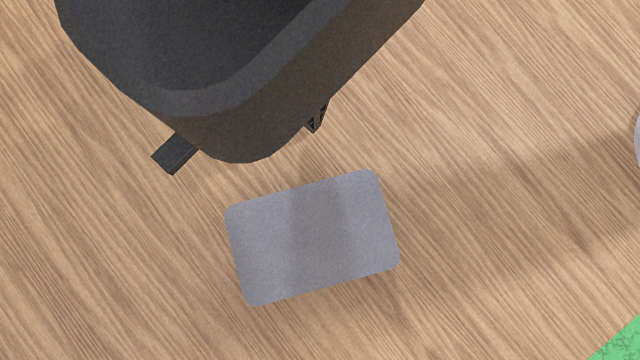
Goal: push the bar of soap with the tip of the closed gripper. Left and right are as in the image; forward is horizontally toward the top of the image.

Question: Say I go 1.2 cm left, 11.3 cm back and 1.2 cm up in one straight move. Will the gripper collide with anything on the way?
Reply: Yes
